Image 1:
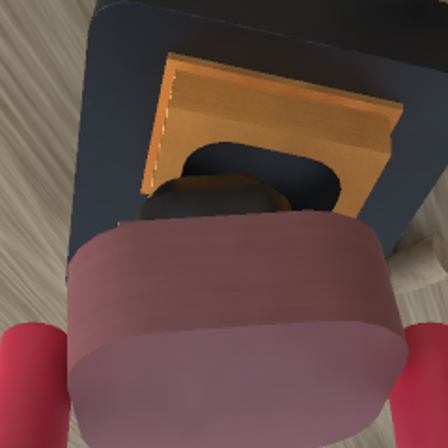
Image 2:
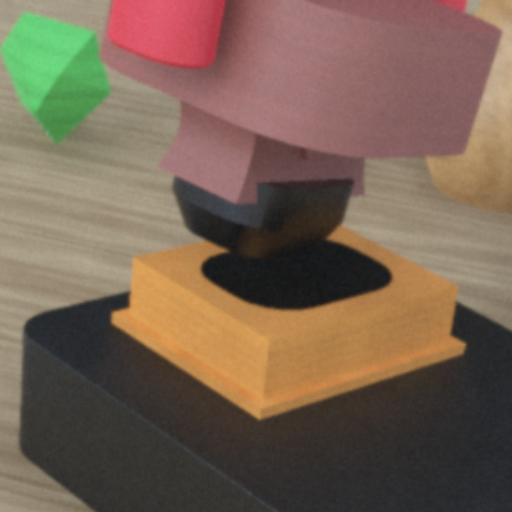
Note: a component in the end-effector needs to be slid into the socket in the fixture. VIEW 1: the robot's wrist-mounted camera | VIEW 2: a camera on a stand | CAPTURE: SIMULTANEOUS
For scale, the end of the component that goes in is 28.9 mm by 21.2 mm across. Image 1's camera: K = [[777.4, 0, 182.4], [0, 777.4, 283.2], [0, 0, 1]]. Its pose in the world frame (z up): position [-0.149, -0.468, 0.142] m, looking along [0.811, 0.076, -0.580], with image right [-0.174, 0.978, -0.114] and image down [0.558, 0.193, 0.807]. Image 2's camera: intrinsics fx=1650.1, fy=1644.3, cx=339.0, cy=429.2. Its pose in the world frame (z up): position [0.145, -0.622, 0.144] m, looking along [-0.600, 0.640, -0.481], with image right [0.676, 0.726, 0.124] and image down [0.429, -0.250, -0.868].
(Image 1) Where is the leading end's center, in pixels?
(209, 202)

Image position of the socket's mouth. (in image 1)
(257, 192)

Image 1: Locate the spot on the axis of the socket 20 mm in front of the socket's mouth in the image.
(251, 271)

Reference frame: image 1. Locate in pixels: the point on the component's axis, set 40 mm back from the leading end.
(233, 392)

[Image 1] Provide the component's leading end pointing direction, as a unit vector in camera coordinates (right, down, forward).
[-0.08, -0.84, 0.54]

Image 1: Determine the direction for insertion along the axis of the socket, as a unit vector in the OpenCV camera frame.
[0.11, -0.81, 0.58]

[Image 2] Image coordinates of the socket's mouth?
(297, 271)

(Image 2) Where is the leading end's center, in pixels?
(250, 237)

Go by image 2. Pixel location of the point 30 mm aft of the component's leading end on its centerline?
(299, 55)

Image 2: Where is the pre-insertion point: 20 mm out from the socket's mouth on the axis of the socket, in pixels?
(311, 157)

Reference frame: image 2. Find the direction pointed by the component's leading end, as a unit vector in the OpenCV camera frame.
[-0.27, 0.89, 0.35]

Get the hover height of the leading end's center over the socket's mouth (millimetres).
7.2 mm

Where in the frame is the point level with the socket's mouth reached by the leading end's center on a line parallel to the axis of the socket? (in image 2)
(245, 278)

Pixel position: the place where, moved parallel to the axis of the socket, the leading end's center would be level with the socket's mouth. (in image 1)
(213, 175)

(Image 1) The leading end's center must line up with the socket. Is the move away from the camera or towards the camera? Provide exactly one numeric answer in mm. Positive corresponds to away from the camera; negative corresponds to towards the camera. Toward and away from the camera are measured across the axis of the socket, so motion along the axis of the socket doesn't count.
3.5

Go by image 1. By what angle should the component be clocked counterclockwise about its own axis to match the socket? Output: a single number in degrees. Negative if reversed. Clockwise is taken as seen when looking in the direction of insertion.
-10.0

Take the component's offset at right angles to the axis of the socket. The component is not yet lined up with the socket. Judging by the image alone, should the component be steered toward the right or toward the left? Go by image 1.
Toward the right

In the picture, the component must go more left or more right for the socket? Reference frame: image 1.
More right

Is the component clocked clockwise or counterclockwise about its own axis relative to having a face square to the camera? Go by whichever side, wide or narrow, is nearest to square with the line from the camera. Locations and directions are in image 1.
Clockwise

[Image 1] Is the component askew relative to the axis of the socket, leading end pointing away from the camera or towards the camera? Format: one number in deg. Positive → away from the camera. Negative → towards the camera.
-2.5

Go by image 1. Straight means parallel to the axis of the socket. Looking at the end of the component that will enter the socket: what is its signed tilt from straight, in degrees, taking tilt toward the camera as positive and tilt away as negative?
2.5°

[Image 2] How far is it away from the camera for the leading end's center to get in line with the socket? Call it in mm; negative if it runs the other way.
5.1

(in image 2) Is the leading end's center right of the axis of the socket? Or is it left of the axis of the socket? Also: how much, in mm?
Left, 8.4 mm

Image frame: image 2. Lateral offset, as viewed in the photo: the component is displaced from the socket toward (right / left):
Left
